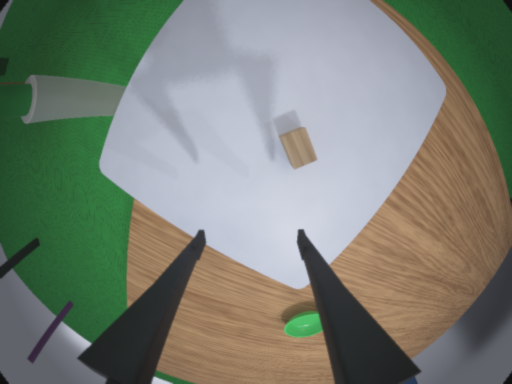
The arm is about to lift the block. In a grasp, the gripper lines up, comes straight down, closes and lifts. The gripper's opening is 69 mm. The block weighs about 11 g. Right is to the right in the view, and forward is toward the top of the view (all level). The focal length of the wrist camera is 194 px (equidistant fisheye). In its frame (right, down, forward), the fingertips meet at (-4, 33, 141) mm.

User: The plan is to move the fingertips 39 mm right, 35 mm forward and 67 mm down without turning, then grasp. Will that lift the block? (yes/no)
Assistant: no
